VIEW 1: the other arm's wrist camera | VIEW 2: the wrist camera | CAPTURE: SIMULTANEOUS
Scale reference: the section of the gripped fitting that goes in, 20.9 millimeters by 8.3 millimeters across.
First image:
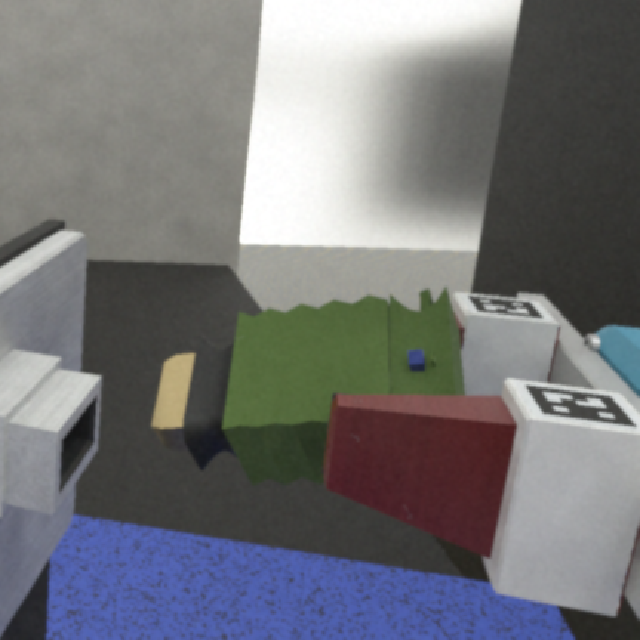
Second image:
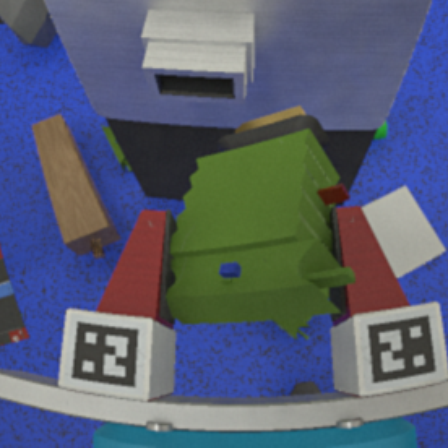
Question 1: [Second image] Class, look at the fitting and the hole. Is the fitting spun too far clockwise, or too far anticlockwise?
anticlockwise
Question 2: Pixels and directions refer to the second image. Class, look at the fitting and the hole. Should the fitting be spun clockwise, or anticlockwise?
clockwise
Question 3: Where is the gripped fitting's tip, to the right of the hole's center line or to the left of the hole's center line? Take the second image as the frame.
Right
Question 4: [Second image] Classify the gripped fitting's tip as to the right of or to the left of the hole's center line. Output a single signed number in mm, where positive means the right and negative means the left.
24.8
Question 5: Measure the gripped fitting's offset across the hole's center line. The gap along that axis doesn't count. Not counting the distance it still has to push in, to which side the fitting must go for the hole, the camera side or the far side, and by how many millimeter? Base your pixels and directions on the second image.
To the far side, 2.8 mm.
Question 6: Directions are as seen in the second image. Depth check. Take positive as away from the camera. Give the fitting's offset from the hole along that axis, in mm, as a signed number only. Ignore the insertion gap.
-2.8
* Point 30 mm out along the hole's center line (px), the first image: x=229, y=472
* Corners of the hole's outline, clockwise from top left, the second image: x=157, y=75, x=230, y=79, x=231, y=97, x=162, y=92
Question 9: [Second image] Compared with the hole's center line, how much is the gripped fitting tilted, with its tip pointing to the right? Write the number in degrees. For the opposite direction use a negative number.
8
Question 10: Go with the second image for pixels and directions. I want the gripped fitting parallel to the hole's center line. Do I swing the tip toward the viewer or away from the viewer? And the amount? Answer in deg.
18° toward
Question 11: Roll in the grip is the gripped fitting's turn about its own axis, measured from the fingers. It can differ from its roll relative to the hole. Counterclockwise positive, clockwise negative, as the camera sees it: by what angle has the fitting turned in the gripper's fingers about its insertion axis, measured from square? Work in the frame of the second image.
28°
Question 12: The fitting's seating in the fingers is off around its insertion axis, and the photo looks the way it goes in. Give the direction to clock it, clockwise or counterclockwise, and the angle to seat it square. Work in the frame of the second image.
clockwise, 28°
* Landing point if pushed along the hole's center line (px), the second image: x=277, y=88
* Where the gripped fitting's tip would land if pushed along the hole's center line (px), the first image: x=111, y=393
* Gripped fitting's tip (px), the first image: x=164, y=403
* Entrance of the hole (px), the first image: x=79, y=441
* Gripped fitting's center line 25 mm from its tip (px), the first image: x=276, y=394
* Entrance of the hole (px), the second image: x=195, y=86
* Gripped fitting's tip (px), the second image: x=276, y=123
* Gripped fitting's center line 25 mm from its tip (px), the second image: x=264, y=188
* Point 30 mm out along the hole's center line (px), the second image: x=181, y=176
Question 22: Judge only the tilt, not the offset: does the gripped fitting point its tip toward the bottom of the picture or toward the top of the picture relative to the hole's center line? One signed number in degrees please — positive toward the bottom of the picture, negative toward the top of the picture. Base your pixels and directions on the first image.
14
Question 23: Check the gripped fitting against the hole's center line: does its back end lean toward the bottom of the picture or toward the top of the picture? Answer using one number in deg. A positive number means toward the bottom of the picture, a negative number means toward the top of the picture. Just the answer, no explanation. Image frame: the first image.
-14
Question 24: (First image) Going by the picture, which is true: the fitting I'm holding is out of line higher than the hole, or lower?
higher
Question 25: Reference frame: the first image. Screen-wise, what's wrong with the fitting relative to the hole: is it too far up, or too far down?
It's too far up on the screen.
